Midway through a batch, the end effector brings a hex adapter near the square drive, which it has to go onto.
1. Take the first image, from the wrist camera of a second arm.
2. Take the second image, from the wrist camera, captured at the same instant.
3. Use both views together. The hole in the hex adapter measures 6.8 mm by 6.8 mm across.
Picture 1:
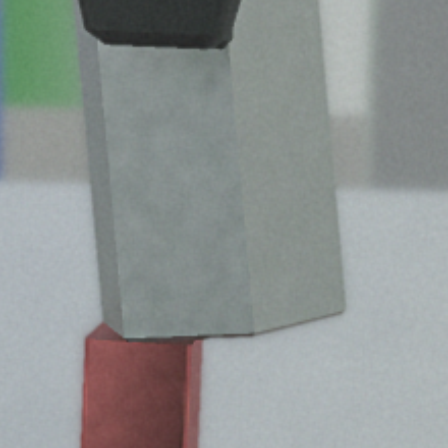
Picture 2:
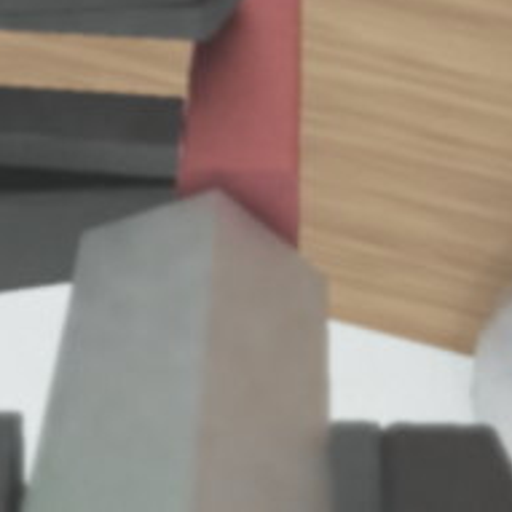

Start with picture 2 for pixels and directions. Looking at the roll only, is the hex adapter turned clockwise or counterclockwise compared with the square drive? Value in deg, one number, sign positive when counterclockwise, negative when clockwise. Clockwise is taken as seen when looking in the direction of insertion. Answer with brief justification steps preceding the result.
Across its leading end, its midline runs from (68, 356) to (319, 276)
Matched to the square drive, that would run from (60, 313) to (326, 320)
So it's rolled about 21° counterclockwise
Answer: 21

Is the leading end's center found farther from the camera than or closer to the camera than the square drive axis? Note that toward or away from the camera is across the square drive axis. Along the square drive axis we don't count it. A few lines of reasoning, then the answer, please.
Picture 2: leading end at (193, 316), square drive at (238, 223)
Picture 1: leading end at (222, 320), square drive at (145, 332)
Let g be the gap along the axis, d the offset away from picture 2's camera, and s the offset to the right in picture 2
s ≈ -2.0 mm
In picture 2 it looks 4.9 mm out along the axis: 0.53 g + 0.85 d + 0.01 s = 4.9
In picture 1 it looks 0.9 mm out along the axis: 0.98 g - 0.04 d + 0.18 s = 0.9
Solving: g = 1.5 mm, d = 4.9 mm
Answer: Farther

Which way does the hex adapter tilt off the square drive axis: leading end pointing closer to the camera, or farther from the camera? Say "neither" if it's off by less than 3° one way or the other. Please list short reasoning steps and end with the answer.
If it were straight, the hex adapter would be seen about 34° from end-on
It's seen about 26° from end-on
Its rear end leans 34 - 26 = 8° closer to the camera, so its leading end points farther from the camera
Answer: Farther
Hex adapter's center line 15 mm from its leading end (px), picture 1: (199, 60)
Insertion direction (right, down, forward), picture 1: [-0.04, 1.00, 0.03]
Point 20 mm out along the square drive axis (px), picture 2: (224, 468)
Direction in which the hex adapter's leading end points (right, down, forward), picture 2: [0.04, -0.23, 0.97]
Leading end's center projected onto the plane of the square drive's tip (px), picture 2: (194, 301)
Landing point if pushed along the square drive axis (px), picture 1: (221, 344)
